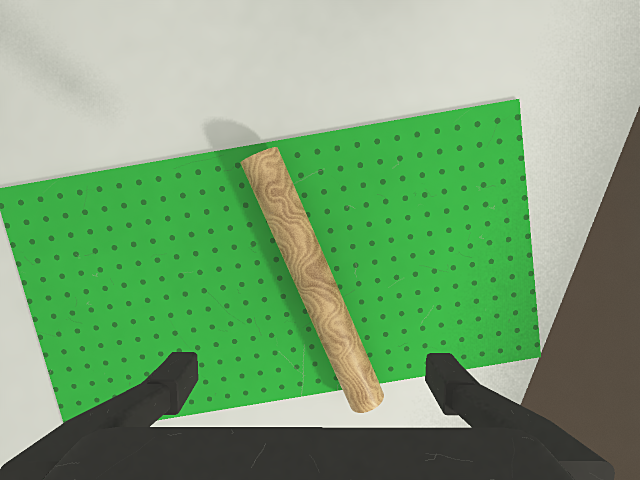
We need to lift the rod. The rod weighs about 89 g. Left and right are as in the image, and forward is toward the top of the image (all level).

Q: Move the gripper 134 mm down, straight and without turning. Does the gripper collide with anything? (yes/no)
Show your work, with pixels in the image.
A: Path of the gripper's tip: [312, 367] to [313, 281]
Height above the table: 158 mm to 24 mm
Nothing is in the way.
Answer: no

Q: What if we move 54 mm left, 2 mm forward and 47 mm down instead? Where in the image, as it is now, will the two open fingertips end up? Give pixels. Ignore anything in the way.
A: [120, 320] and [296, 321]

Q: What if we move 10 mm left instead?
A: [173, 366] and [401, 367]
